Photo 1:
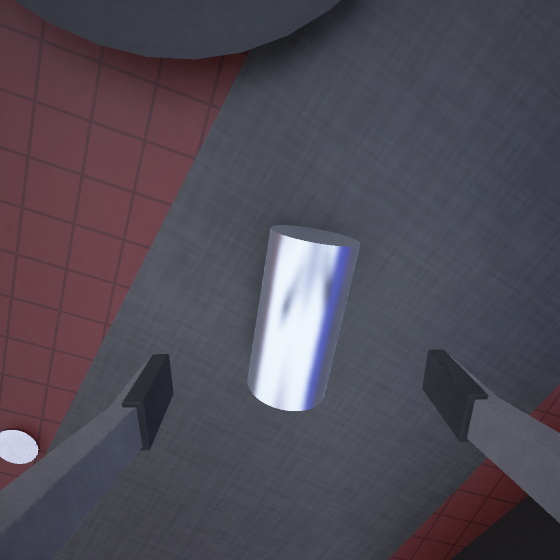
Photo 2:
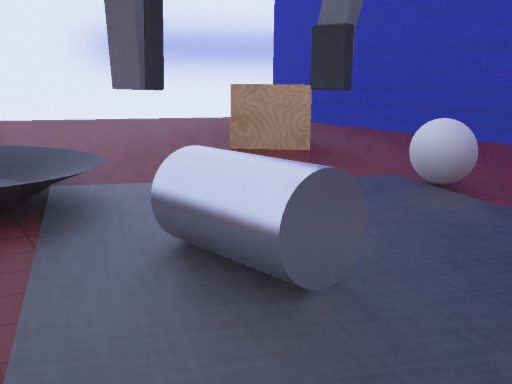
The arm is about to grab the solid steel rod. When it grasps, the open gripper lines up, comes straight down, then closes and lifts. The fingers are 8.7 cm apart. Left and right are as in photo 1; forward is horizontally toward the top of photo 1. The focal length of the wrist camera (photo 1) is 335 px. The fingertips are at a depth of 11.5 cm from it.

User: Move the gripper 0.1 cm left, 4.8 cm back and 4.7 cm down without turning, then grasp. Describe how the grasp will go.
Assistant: The fingers miss it, and close on air.

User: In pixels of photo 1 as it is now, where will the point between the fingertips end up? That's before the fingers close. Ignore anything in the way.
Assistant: (288, 400)

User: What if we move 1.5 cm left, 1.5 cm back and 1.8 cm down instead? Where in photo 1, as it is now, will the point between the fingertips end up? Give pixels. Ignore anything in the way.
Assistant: (258, 380)

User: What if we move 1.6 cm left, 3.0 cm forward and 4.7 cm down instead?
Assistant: (255, 254)

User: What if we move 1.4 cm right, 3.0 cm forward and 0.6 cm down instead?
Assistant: (342, 282)
